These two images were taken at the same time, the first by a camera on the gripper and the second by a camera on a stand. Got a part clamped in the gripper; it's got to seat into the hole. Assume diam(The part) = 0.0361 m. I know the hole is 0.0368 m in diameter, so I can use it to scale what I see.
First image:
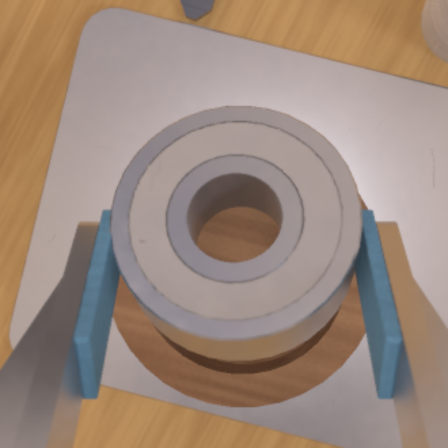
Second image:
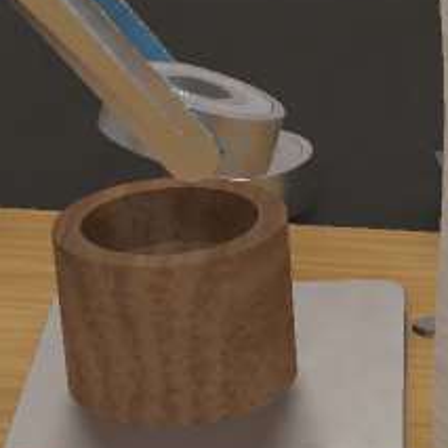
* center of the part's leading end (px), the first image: (240, 247)
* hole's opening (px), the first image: (241, 269)
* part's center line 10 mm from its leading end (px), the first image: (235, 223)
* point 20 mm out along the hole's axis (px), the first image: (237, 274)
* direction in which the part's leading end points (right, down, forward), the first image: [0.07, 0.32, 0.94]
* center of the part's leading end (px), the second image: (183, 145)
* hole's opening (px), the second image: (169, 219)
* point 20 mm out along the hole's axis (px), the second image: (161, 128)
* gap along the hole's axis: 16 mm
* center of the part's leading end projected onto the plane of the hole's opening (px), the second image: (188, 217)
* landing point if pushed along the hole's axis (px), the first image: (243, 246)
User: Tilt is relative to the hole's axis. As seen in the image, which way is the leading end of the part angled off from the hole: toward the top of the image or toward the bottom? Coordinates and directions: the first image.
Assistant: bottom
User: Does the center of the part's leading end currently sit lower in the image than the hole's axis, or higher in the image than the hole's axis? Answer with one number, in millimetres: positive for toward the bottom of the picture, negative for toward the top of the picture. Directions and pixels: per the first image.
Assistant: -4
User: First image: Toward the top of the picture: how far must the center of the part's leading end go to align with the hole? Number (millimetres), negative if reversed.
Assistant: -4
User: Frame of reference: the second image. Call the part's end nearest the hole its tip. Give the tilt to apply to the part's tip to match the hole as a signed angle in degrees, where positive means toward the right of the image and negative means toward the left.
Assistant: +20°
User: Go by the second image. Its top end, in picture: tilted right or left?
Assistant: right
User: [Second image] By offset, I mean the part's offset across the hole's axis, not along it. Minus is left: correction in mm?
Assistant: -4 mm
